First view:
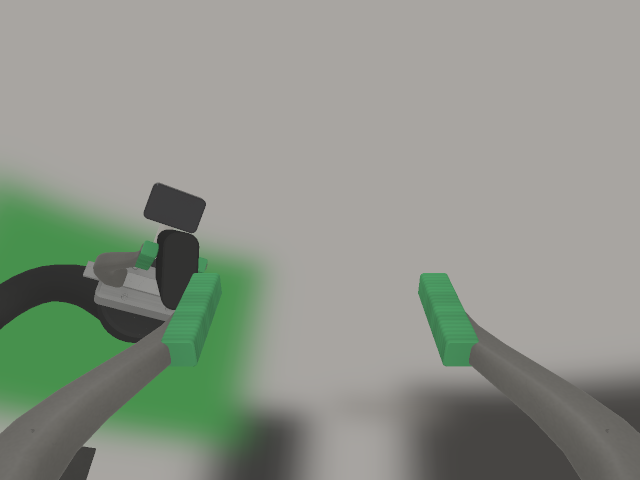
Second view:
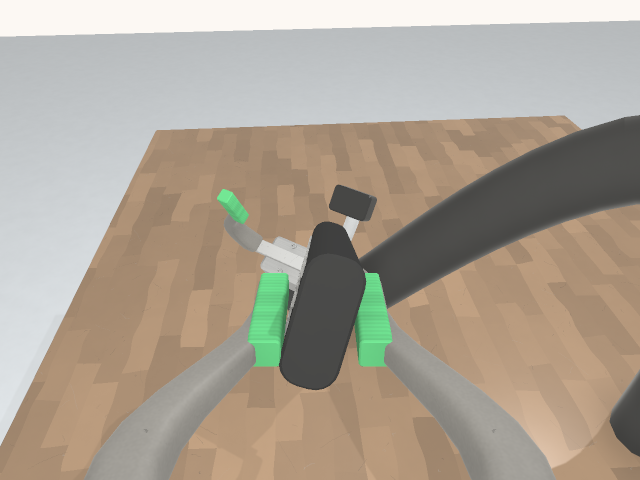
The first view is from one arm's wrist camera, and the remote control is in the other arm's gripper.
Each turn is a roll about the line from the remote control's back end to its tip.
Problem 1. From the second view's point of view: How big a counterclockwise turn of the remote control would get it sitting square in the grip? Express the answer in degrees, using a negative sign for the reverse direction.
+16
